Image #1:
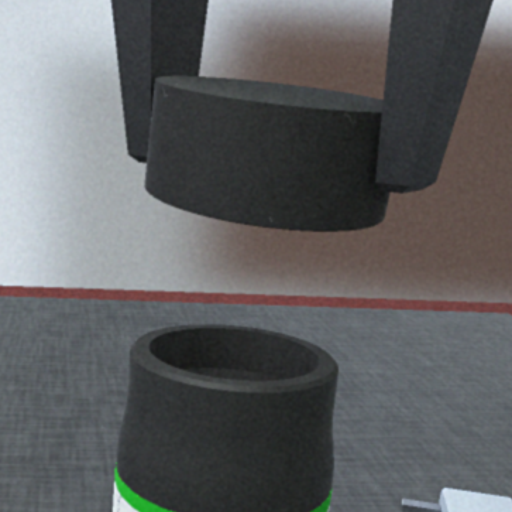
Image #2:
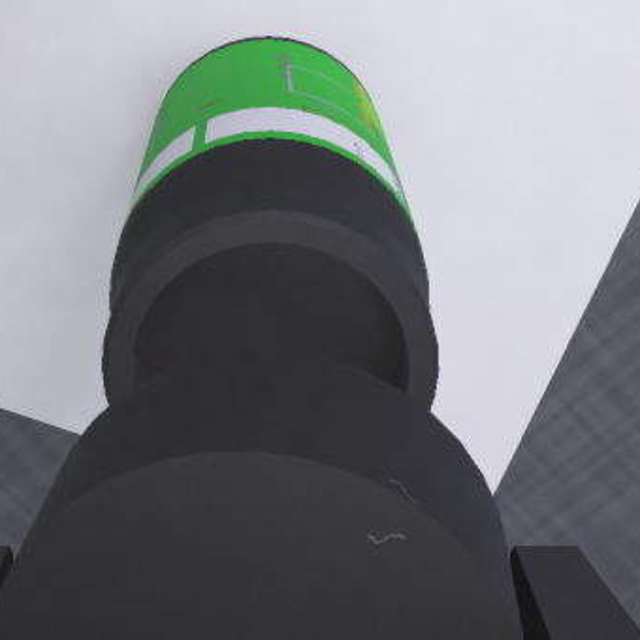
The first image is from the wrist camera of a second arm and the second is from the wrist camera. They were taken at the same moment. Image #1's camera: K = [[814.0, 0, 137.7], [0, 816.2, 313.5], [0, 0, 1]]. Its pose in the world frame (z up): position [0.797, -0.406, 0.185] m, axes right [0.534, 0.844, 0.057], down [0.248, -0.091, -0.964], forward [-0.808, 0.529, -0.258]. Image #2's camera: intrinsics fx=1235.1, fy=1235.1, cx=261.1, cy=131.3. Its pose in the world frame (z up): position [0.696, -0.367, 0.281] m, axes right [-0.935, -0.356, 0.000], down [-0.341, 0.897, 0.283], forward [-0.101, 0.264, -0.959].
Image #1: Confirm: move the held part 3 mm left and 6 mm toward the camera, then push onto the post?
Not yet. Swing the held part's rear end 3.2° left and 5.3° away from the camera, pivoting on its leading end. Then make that move, and push it straight on.
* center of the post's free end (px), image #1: (233, 351)
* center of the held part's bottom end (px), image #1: (262, 199)
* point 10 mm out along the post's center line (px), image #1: (237, 307)
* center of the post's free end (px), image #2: (270, 372)
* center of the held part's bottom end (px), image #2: (271, 567)
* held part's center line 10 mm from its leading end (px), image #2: (263, 623)
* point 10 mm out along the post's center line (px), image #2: (270, 409)
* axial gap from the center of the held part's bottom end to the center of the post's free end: 33 mm
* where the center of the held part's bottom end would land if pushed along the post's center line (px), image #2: (269, 415)
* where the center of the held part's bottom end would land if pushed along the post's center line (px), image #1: (248, 345)

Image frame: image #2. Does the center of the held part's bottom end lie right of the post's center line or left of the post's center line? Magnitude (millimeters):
0 mm
